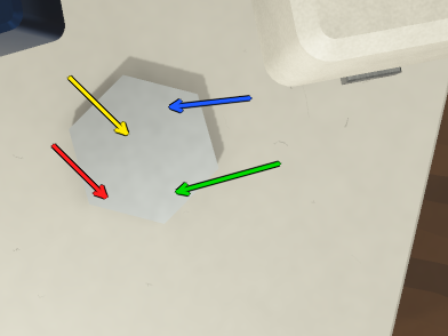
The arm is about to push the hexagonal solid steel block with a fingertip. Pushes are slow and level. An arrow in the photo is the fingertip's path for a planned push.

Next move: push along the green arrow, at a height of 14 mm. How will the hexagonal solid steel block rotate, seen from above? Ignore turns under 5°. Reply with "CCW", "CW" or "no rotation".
CW
